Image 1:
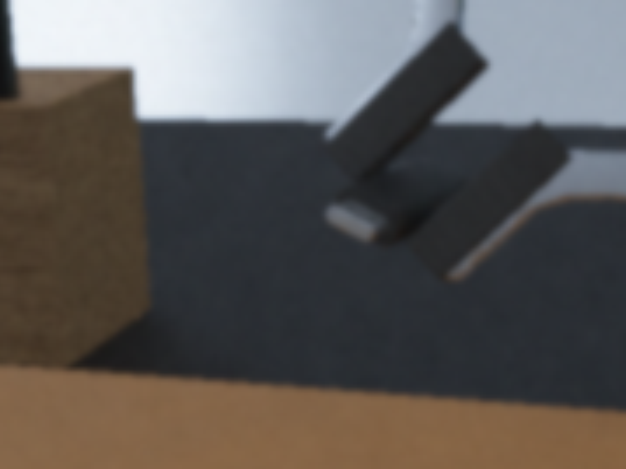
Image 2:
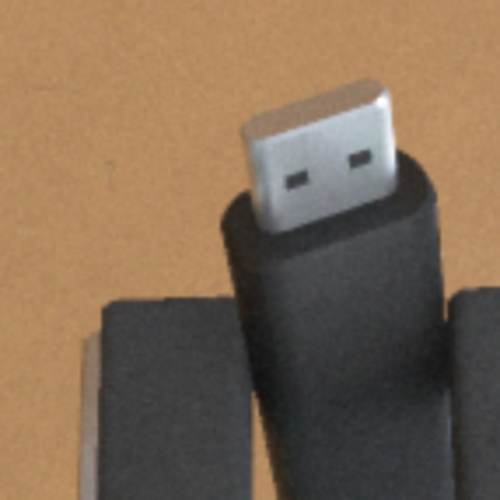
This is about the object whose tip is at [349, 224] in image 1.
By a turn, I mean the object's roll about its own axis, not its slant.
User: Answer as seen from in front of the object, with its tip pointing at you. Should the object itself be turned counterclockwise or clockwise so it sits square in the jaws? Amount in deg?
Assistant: Clockwise, 20°

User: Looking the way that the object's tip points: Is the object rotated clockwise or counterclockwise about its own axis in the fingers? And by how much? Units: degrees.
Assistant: Clockwise, 20°

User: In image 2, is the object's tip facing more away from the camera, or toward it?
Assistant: Toward

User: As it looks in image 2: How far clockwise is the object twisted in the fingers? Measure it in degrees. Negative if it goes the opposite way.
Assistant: -20
